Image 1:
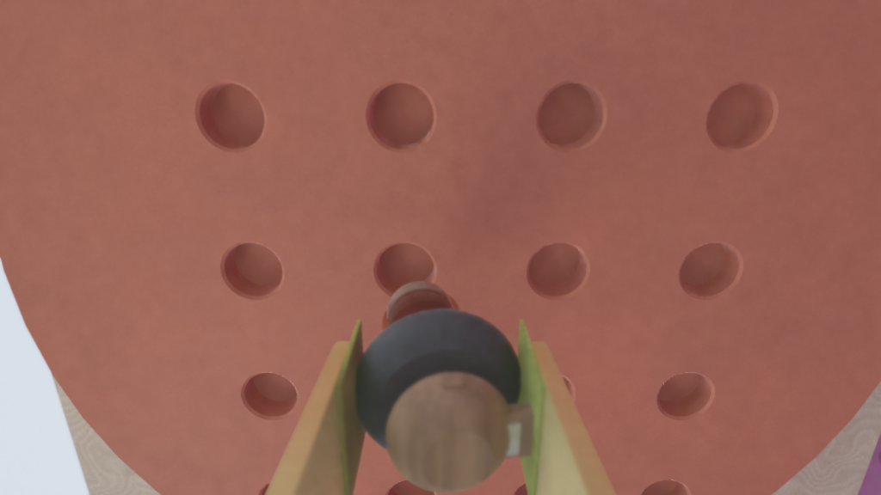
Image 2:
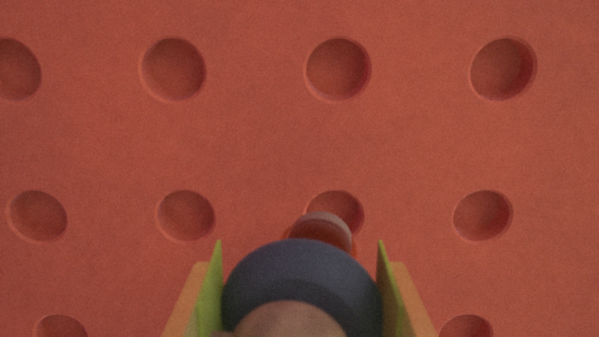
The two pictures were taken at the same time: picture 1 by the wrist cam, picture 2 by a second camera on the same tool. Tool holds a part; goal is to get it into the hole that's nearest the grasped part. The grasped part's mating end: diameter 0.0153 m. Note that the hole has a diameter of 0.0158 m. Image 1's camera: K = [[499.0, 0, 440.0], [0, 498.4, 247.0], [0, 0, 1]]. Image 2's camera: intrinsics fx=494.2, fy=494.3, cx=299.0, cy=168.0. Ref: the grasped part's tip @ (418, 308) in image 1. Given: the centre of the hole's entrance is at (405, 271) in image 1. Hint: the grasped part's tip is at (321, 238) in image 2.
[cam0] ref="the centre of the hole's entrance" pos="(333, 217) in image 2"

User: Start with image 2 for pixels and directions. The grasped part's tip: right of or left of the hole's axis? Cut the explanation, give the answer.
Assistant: Left
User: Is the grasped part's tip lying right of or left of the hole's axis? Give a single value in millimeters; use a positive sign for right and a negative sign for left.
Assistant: -4
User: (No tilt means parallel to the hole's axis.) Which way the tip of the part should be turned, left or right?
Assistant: It should be turned to the left.
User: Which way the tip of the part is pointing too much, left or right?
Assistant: It points too much to the right.
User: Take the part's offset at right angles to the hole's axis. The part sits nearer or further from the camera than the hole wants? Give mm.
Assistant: Nearer, 3 mm.
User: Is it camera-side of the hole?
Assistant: Yes.
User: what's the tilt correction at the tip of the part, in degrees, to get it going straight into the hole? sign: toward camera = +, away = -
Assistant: +2°
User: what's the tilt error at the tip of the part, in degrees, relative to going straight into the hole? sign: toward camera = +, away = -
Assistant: -2°
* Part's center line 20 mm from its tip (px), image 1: (430, 353)
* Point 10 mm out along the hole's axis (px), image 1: (402, 286)
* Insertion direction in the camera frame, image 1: [0.00, -0.34, 0.94]
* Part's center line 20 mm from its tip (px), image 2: (309, 282)
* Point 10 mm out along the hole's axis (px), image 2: (336, 234)
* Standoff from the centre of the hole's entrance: 17 mm
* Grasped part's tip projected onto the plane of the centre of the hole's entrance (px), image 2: (318, 209)
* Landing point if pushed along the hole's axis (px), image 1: (421, 280)
